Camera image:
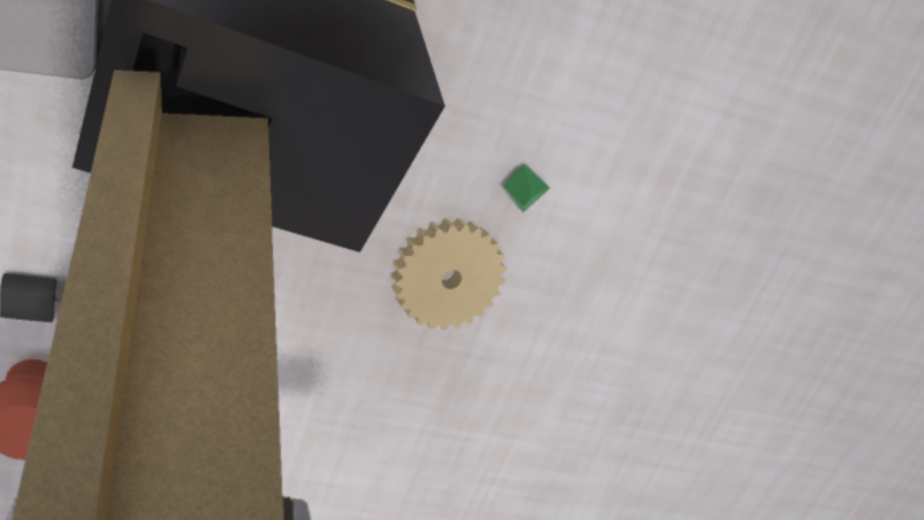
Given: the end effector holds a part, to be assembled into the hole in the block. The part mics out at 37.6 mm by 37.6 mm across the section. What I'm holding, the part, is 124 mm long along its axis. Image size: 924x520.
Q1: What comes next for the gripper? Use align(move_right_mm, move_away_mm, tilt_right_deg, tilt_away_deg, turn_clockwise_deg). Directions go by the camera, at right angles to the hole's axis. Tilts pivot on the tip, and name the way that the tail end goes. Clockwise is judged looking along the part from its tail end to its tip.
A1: align(0.0, 0.0, -1, 0, 17)

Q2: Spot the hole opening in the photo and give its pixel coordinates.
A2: [195, 121]

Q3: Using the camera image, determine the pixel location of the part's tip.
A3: [193, 142]

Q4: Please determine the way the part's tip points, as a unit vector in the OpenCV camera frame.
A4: [-0.03, -0.72, 0.70]

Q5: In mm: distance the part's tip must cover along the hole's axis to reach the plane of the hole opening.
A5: 10.0 mm

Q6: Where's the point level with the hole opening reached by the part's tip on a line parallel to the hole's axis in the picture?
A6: [195, 121]

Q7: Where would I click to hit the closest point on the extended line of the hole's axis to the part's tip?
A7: [193, 142]
